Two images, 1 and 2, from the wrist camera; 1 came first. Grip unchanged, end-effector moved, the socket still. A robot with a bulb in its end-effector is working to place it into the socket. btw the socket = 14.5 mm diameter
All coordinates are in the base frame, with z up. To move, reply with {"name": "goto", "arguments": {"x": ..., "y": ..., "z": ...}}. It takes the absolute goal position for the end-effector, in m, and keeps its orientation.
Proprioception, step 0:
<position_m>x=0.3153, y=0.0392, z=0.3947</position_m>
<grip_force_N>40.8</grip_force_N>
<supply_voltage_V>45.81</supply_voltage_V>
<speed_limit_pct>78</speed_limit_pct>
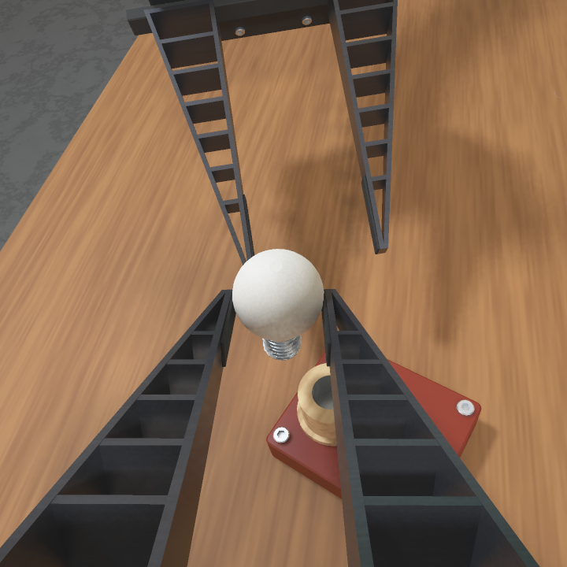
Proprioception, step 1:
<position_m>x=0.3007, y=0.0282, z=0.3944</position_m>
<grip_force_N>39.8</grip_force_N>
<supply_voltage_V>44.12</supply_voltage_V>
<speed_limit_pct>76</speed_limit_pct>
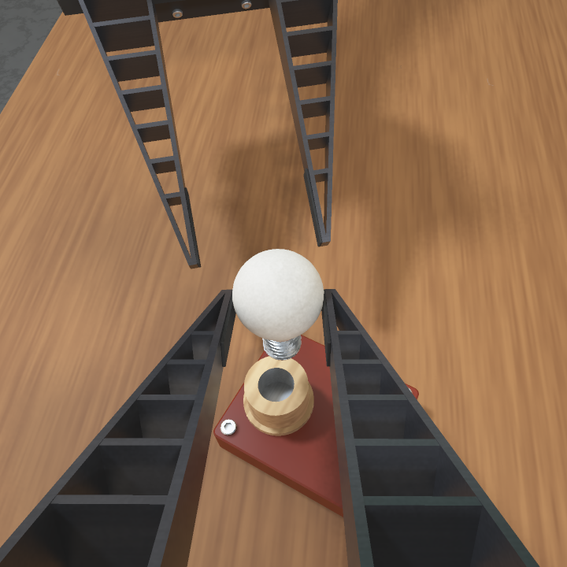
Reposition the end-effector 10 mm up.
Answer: {"name": "goto", "arguments": {"x": 0.3007, "y": 0.0282, "z": 0.4044}}
